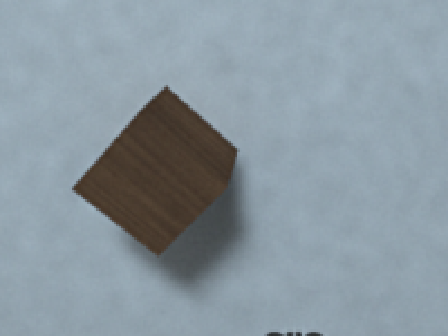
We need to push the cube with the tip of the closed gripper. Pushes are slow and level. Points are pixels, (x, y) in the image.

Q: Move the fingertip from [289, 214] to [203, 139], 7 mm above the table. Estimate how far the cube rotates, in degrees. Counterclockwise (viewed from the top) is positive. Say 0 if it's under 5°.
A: 46
